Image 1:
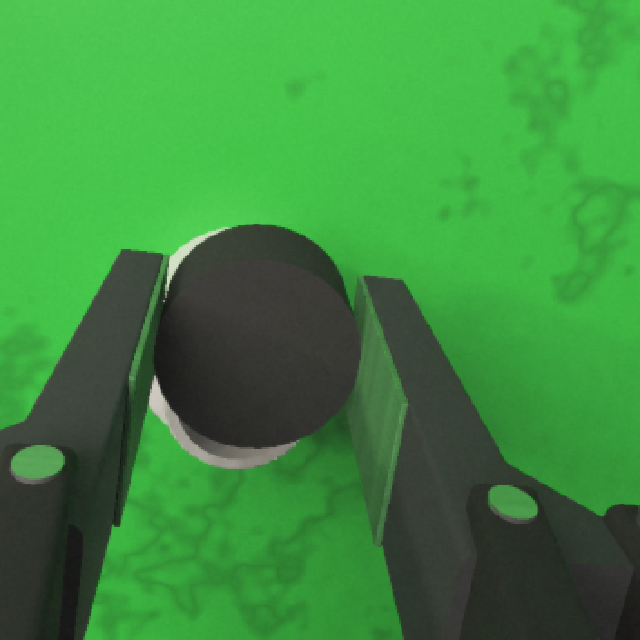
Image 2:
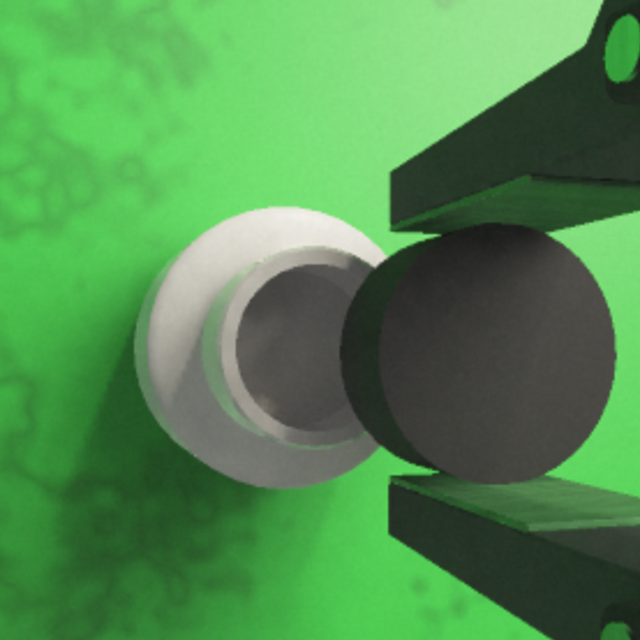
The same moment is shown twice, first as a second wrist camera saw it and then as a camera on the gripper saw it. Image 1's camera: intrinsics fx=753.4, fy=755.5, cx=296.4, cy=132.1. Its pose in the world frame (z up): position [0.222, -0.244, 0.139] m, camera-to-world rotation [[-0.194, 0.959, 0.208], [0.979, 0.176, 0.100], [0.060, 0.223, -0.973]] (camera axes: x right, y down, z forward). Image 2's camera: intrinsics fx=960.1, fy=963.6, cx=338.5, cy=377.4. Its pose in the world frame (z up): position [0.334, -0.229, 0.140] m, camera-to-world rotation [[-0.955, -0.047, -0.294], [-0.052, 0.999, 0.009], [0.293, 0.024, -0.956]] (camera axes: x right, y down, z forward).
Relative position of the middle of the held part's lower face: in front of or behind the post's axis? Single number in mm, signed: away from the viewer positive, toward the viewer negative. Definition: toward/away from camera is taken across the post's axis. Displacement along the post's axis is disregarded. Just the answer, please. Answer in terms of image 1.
-18.5
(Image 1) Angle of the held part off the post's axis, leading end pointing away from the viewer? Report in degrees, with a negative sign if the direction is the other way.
0
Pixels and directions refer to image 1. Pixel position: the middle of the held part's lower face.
x=257, y=310
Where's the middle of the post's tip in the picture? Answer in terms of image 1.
x=239, y=405
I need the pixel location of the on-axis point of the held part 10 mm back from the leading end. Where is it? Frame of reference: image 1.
x=257, y=338
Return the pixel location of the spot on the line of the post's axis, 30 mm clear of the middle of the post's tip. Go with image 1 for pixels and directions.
x=235, y=528
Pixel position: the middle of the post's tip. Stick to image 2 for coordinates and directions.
x=318, y=347
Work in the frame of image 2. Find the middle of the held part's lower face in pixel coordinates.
x=449, y=354
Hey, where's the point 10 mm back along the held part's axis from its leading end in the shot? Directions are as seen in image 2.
x=481, y=354
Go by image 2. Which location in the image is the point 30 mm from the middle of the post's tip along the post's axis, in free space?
x=398, y=346
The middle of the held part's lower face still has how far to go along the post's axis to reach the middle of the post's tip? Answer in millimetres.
0.2 mm
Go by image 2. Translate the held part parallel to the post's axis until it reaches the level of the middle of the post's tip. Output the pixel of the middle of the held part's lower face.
x=449, y=354
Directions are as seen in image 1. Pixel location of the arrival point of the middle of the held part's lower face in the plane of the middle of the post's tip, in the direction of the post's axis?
x=257, y=309
